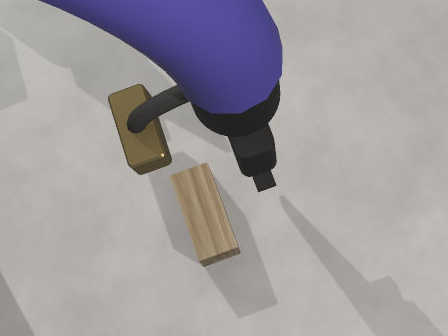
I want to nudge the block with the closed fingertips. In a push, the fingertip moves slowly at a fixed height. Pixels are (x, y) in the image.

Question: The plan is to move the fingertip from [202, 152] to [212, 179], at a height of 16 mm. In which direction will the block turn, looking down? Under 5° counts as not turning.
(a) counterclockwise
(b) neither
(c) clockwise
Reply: c
